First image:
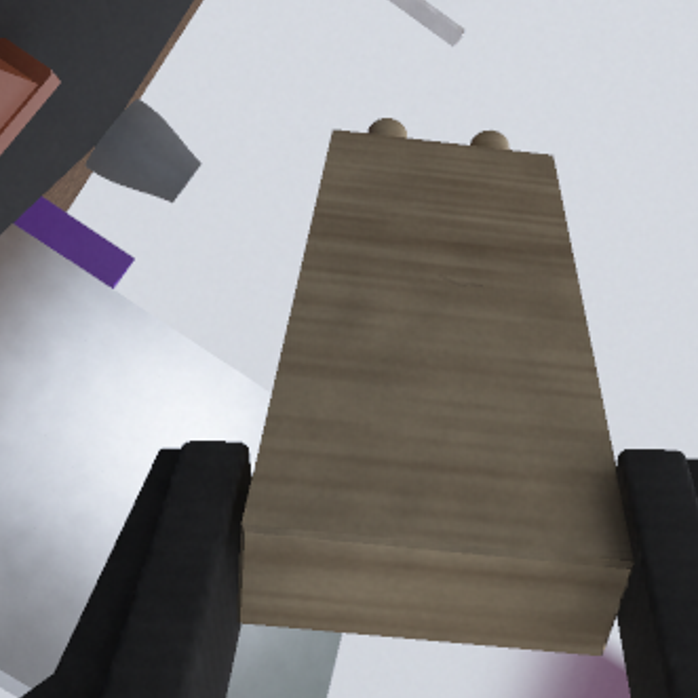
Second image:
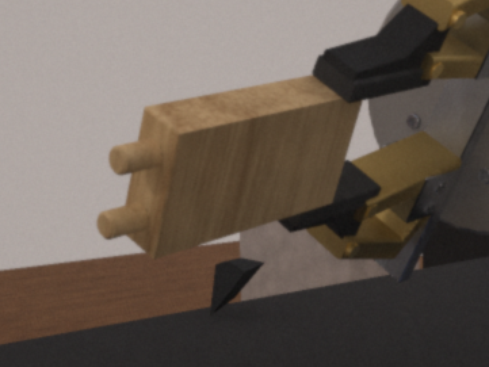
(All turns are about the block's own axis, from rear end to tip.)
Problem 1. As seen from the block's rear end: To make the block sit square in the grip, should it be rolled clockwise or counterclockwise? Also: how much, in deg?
7° counterclockwise
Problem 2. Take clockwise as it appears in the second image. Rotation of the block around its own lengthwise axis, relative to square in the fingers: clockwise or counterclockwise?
Counterclockwise
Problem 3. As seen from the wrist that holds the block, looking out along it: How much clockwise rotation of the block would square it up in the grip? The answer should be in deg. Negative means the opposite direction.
-7
